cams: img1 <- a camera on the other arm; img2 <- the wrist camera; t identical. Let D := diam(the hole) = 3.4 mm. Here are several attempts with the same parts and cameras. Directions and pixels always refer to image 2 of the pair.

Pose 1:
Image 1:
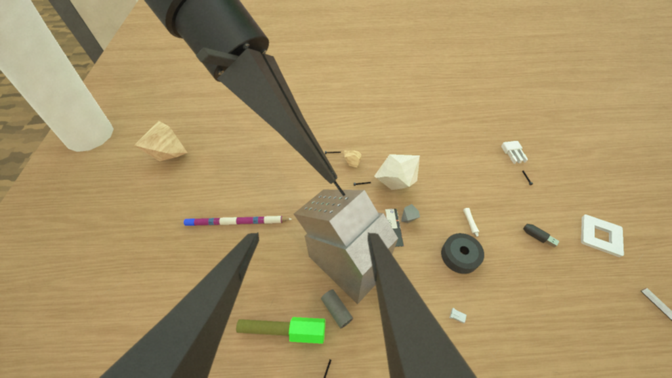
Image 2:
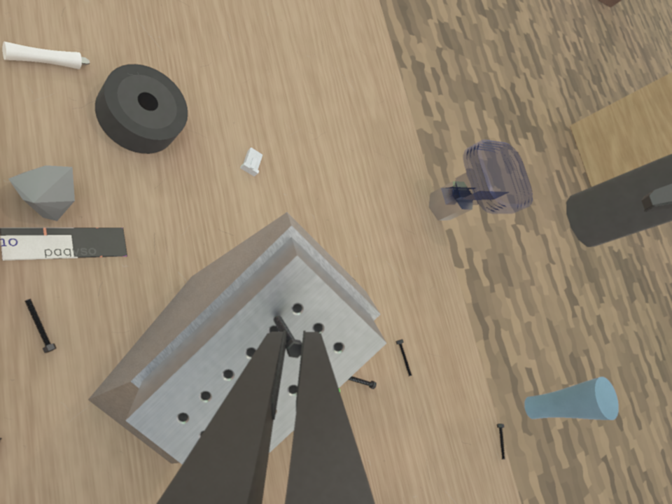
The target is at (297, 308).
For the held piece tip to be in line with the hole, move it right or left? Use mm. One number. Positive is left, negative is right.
-7
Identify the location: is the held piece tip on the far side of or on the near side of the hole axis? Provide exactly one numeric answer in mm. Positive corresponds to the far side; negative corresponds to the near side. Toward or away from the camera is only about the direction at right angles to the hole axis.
2
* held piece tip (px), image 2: (277, 319)
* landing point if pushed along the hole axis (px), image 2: (277, 317)

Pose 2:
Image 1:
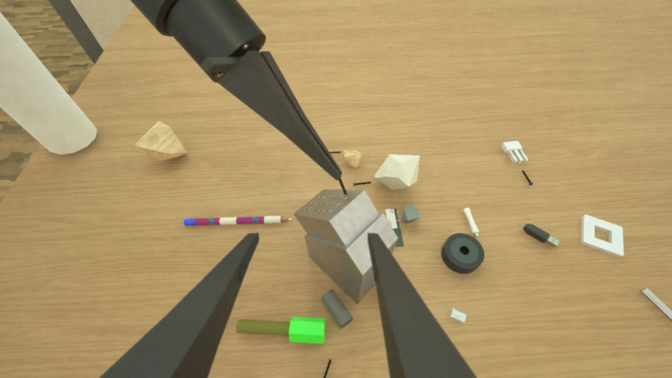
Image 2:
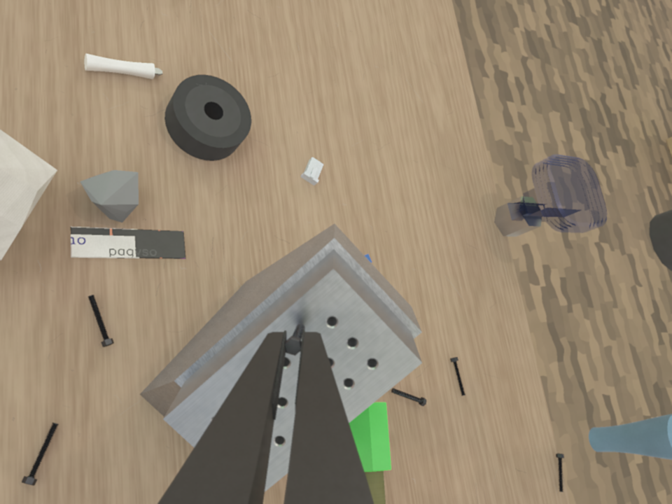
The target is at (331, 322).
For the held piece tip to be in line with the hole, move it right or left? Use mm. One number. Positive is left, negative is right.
-10
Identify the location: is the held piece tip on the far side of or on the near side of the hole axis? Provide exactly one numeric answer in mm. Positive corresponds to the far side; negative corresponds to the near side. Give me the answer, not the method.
3
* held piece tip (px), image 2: (300, 327)
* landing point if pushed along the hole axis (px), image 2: (300, 327)
